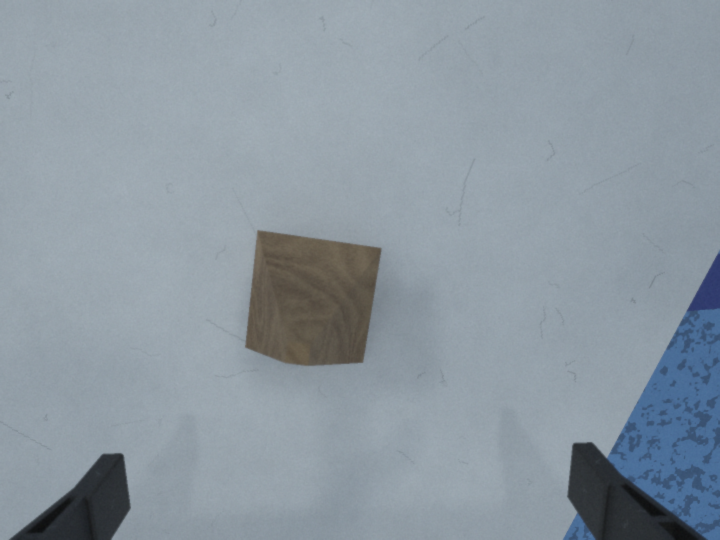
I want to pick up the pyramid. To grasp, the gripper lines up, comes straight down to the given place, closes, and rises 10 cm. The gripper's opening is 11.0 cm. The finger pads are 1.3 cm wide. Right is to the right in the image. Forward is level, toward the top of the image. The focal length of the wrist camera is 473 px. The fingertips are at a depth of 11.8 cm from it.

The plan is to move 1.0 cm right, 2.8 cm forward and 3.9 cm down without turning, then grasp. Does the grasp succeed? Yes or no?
Yes

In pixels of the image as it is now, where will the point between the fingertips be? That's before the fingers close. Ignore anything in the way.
[380, 319]

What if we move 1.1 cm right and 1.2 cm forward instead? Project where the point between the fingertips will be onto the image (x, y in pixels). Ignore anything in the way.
[396, 430]

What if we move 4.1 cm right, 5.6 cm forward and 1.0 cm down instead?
[517, 245]
